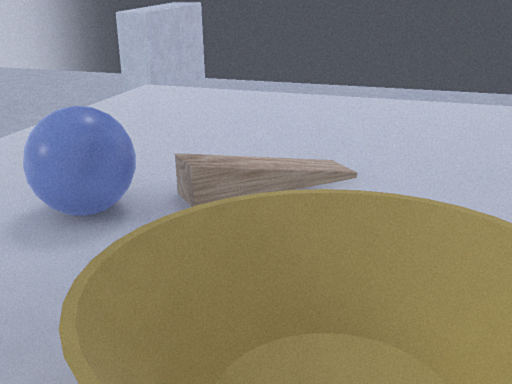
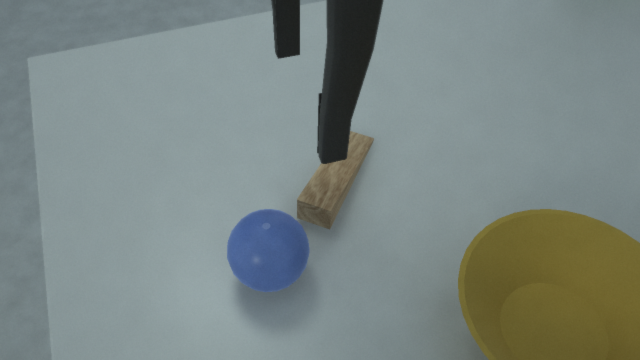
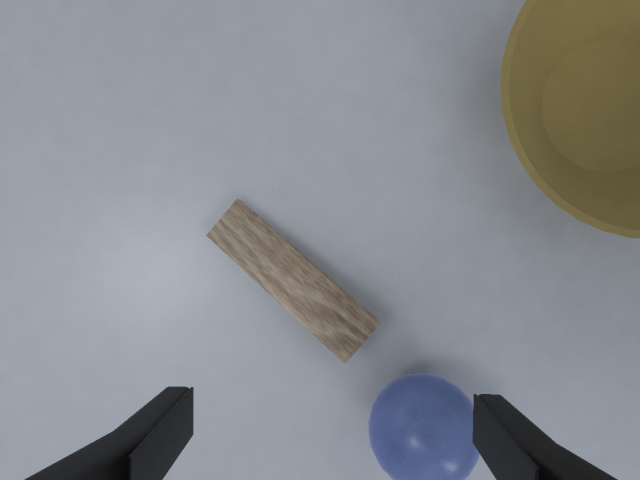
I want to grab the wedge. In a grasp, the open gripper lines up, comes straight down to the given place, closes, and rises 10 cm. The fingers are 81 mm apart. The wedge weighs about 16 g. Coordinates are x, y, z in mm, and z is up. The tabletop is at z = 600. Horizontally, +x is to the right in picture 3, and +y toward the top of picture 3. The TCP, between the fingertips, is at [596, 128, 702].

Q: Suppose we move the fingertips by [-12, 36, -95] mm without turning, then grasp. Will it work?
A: No
